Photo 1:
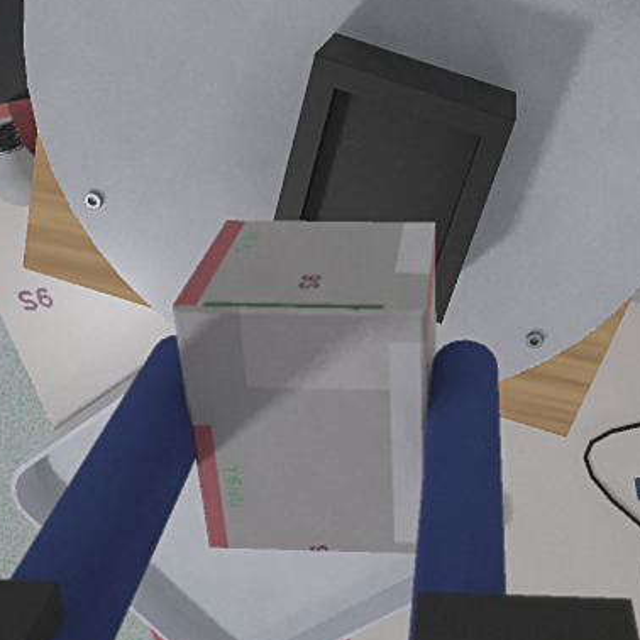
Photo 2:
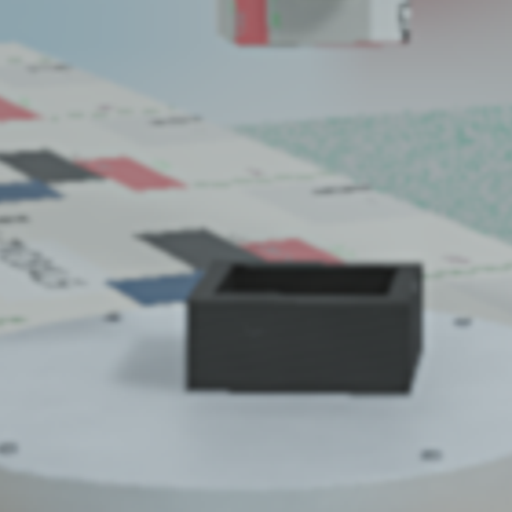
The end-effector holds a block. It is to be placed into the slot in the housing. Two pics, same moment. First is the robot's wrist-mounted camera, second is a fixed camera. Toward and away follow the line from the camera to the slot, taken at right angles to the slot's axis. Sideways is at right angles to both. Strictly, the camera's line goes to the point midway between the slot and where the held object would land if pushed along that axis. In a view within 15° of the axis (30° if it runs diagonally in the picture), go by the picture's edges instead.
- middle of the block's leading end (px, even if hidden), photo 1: [337, 333]
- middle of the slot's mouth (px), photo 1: [381, 198]
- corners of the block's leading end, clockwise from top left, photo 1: [232, 222], [431, 225], [432, 433], [255, 429]
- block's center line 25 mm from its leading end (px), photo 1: [312, 426]
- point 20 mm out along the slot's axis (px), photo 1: [367, 234]
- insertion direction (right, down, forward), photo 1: [0.09, -0.43, 0.90]
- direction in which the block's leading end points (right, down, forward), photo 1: [0.05, -0.44, 0.90]
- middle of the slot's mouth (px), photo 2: [308, 279]
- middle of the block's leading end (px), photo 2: [310, 40]
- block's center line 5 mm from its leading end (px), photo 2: [310, 19]
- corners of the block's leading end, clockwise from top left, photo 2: [217, 36], [377, 33], [405, 44], [239, 47]
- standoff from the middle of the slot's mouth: 57.5 mm
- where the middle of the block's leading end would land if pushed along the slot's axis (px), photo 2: [311, 278]
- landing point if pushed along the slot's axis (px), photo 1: [386, 202]
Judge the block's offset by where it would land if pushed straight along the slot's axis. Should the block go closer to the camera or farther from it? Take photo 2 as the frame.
Closer
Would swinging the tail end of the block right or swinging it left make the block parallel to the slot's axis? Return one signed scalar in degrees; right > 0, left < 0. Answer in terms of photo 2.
0
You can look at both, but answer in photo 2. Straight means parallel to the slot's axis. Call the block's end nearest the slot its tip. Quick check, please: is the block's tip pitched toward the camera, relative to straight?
Yes
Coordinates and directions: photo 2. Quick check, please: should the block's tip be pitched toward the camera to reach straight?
No
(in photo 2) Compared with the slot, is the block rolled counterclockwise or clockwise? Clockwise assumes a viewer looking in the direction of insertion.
counterclockwise
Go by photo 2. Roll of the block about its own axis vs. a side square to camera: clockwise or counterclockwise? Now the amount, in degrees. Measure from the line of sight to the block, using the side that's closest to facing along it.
counterclockwise, 11°
